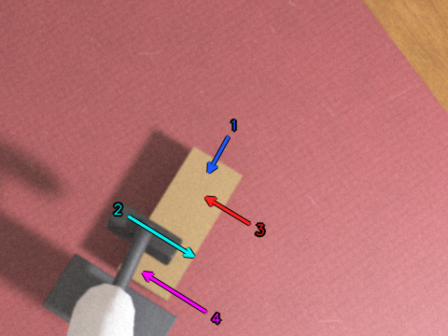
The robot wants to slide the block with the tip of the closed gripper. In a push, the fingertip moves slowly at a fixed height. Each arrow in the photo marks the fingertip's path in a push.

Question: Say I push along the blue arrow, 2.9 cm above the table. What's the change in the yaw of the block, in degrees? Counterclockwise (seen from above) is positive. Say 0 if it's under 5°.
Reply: 0
